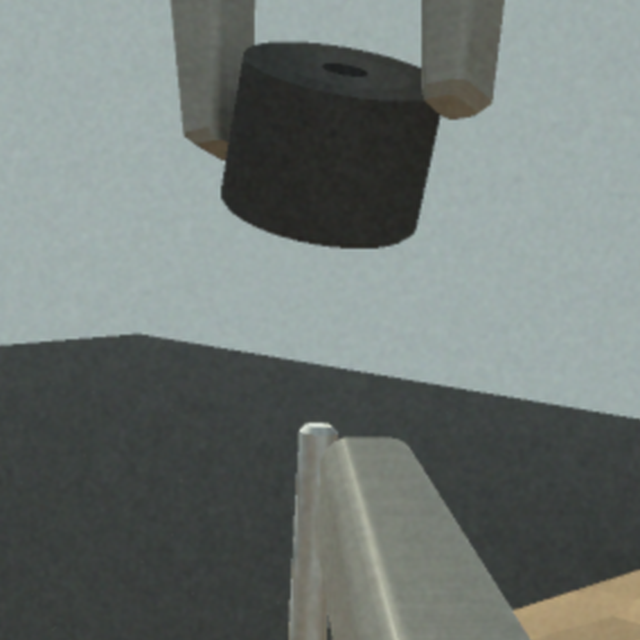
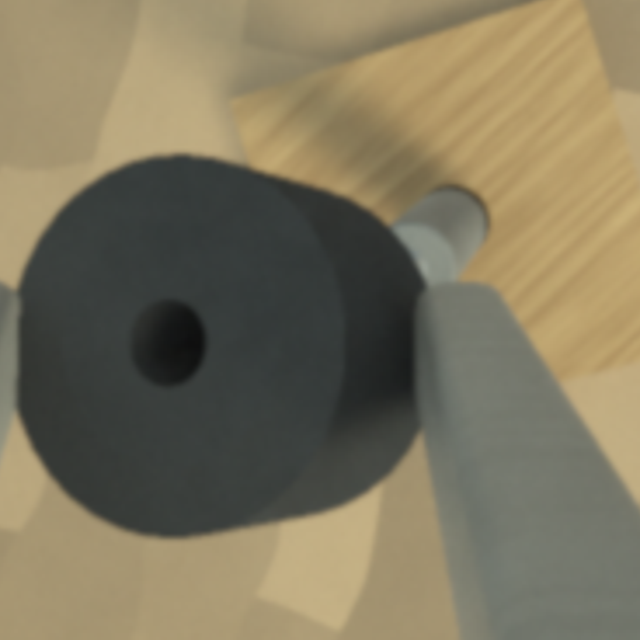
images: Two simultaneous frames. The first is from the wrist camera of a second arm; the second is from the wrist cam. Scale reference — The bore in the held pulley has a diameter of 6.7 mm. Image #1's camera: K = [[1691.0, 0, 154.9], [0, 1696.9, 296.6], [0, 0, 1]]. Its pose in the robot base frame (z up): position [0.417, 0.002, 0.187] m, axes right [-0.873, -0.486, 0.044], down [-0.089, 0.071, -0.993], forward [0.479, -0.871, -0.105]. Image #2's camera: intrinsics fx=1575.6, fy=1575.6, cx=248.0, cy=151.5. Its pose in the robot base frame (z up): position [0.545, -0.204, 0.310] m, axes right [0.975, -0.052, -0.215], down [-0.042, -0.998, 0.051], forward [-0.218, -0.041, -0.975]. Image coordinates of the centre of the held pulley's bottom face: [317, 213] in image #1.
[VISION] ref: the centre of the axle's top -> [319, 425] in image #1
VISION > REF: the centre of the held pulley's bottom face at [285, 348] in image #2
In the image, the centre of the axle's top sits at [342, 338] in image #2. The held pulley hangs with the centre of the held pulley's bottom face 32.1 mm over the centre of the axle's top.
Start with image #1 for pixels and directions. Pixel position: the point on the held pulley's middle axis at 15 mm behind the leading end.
[336, 116]

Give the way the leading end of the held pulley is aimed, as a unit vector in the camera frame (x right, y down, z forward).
[-0.14, 0.92, 0.37]

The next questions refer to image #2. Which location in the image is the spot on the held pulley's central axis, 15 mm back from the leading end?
[208, 345]

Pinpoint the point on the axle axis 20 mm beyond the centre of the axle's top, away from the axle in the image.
[310, 373]

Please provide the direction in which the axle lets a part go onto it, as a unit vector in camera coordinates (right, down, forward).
[0.22, -0.05, 0.98]

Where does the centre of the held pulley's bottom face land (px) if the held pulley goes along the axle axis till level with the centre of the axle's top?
[342, 297]

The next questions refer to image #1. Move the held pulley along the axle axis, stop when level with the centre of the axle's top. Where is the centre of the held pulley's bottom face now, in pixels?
[305, 429]

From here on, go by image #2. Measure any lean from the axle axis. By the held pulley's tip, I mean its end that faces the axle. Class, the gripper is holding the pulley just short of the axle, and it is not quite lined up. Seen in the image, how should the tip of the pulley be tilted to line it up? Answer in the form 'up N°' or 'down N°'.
up 10°

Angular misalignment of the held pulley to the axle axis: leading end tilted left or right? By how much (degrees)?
13° right

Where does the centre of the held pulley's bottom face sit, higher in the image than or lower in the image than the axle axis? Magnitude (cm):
0.45 cm higher

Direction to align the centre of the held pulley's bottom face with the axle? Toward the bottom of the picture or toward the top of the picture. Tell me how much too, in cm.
0.45 cm down
